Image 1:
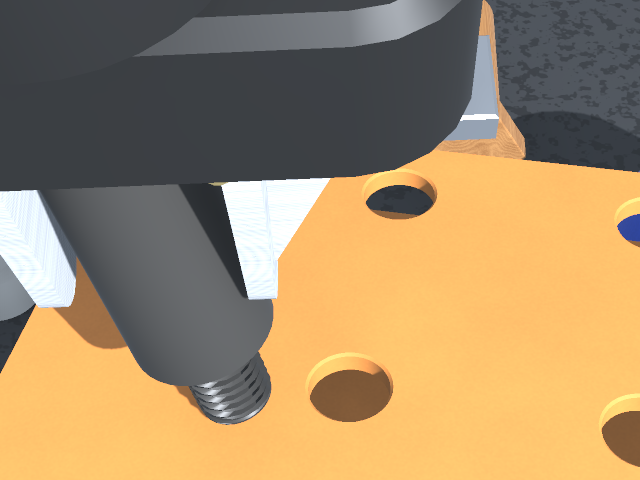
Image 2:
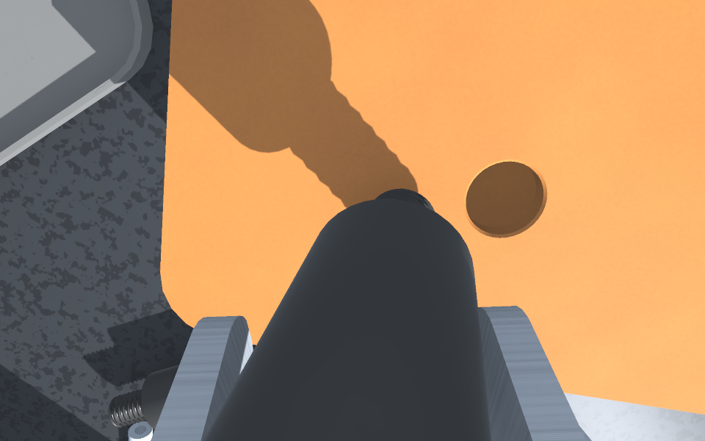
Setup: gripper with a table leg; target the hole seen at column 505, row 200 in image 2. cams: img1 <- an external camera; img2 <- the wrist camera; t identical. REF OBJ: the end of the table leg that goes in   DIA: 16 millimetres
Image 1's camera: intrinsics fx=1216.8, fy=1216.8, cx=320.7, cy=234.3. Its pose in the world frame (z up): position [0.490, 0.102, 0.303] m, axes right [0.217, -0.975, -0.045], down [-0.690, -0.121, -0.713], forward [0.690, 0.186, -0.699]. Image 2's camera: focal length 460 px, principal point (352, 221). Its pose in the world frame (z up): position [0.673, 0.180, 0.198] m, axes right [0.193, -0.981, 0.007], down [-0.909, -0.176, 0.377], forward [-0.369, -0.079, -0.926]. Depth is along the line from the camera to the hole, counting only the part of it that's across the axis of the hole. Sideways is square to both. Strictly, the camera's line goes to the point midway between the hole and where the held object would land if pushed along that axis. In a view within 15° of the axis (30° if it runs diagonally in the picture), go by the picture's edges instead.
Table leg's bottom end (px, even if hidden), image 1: (236, 394)
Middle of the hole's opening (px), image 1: (349, 386)
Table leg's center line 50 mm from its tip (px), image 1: (157, 233)
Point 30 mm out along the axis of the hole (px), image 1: (344, 289)
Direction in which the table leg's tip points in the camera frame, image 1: [0.23, 0.67, 0.71]
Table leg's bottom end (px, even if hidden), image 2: (401, 220)
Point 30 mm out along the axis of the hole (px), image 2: (563, 261)
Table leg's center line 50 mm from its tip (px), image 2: (366, 384)
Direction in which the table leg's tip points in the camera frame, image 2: [0.18, -0.41, 0.89]
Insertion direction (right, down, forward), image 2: [-0.01, -0.38, 0.93]
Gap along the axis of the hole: 2 mm
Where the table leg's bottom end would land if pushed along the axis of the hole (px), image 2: (400, 216)
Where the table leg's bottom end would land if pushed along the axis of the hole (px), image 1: (237, 402)
